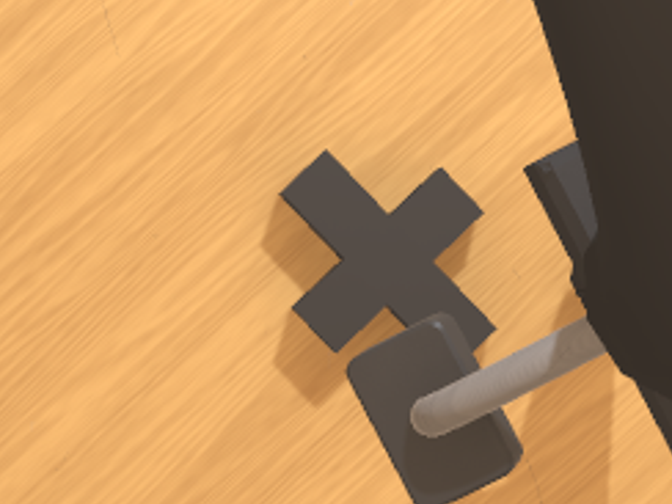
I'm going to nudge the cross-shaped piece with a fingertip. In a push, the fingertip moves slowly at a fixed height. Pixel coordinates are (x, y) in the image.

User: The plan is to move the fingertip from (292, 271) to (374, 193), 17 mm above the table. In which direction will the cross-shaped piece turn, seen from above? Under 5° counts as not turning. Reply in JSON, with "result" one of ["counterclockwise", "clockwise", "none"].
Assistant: {"result": "clockwise"}
